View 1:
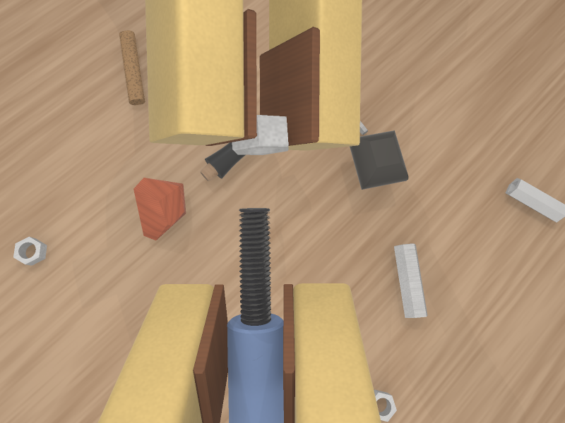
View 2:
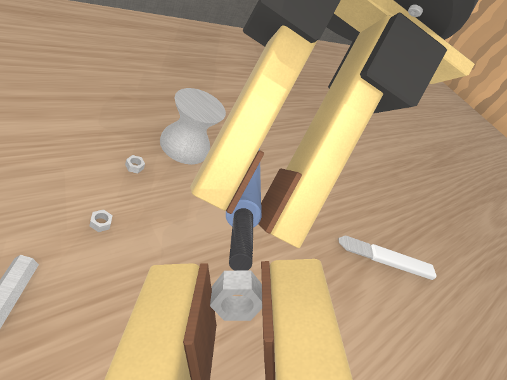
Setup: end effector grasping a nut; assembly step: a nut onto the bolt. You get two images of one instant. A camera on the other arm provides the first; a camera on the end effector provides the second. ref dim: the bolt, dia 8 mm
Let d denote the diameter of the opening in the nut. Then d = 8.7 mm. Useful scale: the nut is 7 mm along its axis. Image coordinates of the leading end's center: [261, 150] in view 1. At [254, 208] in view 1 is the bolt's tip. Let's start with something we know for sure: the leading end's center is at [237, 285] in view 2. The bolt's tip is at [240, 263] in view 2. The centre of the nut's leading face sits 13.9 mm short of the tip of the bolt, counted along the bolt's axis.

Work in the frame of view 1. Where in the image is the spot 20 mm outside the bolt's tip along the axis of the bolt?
[253, 127]
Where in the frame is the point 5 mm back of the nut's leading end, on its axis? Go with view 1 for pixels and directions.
[260, 129]
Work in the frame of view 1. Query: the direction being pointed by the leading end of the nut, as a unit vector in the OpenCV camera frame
[0.07, 1.00, 0.01]
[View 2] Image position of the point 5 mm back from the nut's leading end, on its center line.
[237, 300]
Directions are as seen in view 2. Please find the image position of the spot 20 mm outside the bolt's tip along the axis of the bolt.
[237, 312]
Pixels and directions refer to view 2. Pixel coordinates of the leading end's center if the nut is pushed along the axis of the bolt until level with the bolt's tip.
[239, 254]
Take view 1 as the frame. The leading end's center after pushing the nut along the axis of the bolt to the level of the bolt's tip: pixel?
[262, 209]
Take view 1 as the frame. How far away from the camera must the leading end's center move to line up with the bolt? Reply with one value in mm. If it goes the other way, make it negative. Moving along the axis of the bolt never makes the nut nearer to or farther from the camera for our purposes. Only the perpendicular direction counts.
3
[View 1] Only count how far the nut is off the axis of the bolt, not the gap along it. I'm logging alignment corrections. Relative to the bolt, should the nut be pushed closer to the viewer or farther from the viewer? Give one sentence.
It should be pushed farther from the viewer.
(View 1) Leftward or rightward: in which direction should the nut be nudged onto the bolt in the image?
Leftward
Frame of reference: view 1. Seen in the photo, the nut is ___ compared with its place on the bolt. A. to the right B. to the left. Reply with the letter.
A
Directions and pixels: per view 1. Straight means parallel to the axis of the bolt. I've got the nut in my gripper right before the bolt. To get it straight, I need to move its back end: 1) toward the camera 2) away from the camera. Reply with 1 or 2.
1
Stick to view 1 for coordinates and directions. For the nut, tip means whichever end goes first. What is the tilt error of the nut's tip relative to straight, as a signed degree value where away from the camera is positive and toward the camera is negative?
-3°
